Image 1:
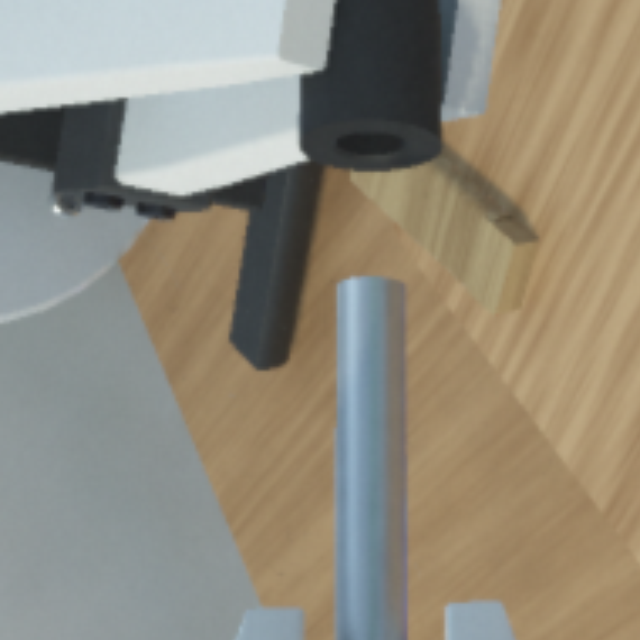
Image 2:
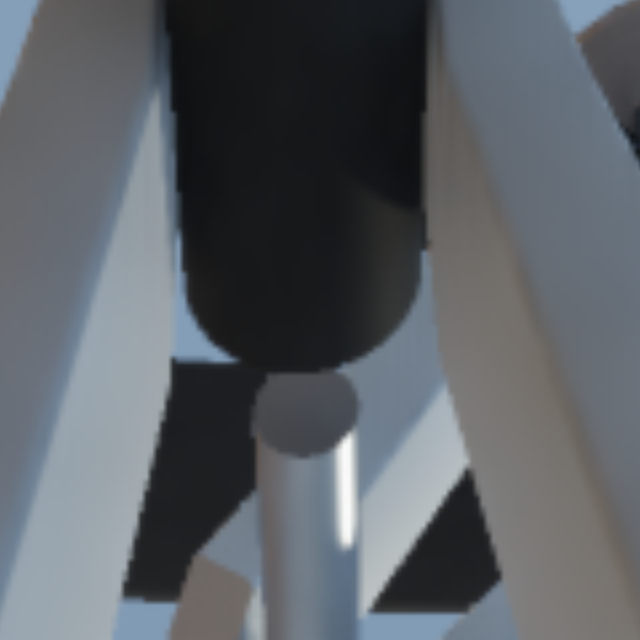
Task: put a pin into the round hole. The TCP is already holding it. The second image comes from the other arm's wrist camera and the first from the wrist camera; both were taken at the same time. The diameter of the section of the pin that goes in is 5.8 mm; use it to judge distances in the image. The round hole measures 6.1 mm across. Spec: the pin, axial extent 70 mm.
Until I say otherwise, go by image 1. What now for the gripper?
It's lined up and straight, so slide it straight in.
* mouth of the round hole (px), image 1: [371, 146]
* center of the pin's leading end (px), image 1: [371, 286]
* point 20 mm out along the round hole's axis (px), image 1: [371, 369]
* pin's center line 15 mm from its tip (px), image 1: [371, 461]
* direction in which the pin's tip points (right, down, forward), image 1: [-0.04, -0.96, 0.29]
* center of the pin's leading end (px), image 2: [306, 409]
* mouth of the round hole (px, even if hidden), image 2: [303, 267]
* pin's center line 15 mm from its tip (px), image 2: [310, 557]
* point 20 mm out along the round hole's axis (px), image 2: [308, 483]
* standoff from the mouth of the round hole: 12.7 mm
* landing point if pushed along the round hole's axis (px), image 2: [303, 268]
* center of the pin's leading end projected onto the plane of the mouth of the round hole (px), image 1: [371, 146]
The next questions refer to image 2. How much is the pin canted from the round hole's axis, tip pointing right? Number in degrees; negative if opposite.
0
